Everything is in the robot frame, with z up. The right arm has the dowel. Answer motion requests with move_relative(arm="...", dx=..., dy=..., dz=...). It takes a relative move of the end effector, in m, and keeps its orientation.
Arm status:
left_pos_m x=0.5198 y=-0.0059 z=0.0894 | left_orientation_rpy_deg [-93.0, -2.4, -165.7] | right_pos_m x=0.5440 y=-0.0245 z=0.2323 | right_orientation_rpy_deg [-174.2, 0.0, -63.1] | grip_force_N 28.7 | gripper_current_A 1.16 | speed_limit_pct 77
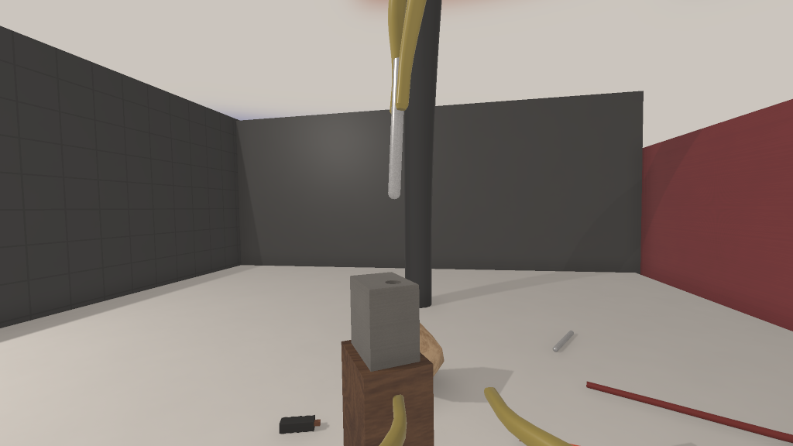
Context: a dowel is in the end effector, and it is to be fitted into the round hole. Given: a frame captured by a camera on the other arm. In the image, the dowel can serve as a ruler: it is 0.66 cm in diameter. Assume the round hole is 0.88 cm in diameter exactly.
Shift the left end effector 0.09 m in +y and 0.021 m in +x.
move_relative(arm="left", dx=0.0210, dy=0.0900, dz=0.0000)

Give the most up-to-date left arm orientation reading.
[-93.0, -2.4, -165.7]
